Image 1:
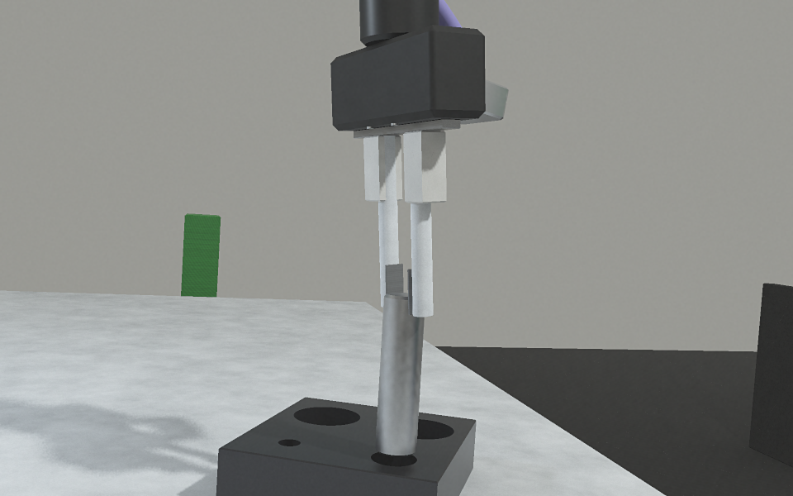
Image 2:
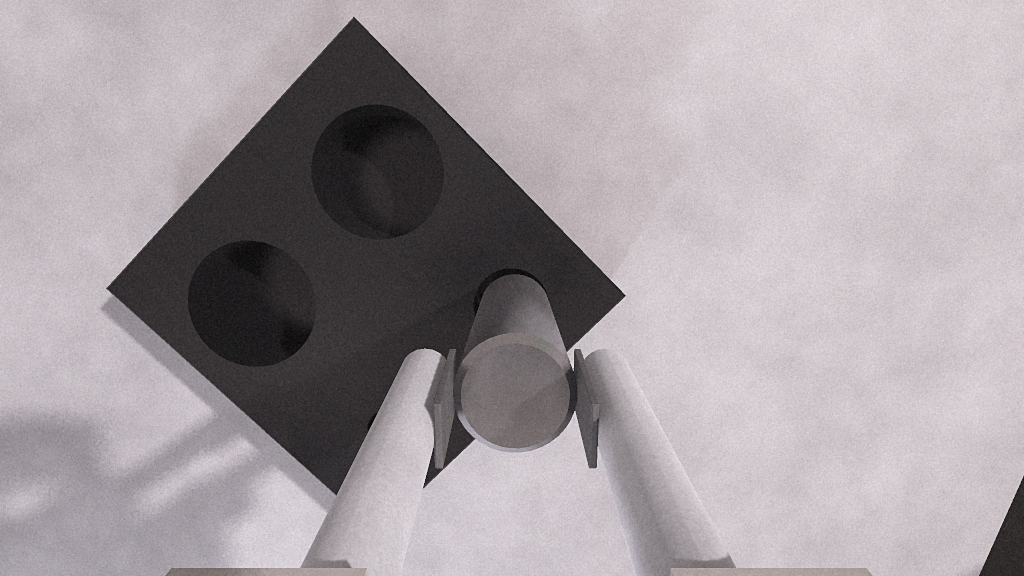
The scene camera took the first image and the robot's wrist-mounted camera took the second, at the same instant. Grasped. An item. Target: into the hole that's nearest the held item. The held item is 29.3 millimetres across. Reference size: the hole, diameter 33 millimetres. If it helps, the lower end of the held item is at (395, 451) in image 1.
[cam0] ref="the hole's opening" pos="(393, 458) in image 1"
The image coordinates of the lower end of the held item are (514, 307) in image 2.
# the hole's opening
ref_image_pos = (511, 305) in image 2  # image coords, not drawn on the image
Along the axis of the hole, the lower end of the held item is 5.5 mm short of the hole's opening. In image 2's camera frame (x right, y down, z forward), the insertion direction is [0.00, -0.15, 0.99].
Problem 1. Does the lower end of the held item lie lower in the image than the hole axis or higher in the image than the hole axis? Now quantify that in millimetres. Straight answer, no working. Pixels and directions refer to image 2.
0 mm

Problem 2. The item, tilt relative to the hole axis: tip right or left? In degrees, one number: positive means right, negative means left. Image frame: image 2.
0
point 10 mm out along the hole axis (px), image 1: (394, 444)
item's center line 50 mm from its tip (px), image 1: (399, 381)
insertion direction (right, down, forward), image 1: [-0.06, 1.00, 0.05]
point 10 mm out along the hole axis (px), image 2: (511, 310)
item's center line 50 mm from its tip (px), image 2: (514, 334)
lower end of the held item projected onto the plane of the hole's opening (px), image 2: (514, 305)
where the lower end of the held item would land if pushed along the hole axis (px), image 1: (395, 459)
